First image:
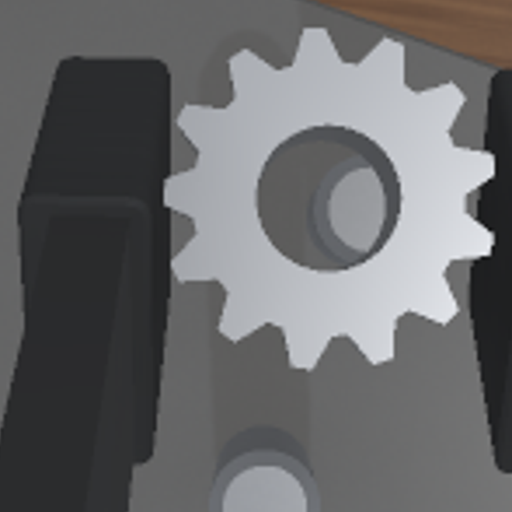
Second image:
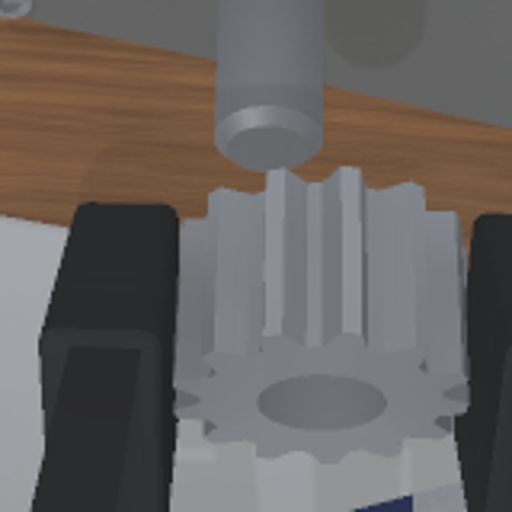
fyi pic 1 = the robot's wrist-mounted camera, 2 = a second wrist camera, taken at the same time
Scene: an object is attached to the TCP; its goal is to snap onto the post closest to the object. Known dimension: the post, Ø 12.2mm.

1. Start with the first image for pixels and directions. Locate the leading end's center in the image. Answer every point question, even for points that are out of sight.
(320, 206)
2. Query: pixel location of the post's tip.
(370, 209)
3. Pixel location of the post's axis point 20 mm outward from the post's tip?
(385, 202)
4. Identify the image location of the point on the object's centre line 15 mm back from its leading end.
(327, 199)
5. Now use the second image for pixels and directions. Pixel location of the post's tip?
(268, 150)
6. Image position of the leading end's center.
(322, 247)
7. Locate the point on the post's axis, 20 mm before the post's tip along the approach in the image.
(264, 307)
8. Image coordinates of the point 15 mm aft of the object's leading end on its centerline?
(321, 373)
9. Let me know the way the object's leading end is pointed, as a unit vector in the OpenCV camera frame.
[0.04, -0.89, 0.45]
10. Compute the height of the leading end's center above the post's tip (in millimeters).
12.6 mm
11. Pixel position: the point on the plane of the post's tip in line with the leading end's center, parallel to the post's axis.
(322, 150)
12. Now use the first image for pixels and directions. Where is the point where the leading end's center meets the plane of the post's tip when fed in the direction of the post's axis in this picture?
(315, 210)
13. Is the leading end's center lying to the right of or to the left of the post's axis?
left
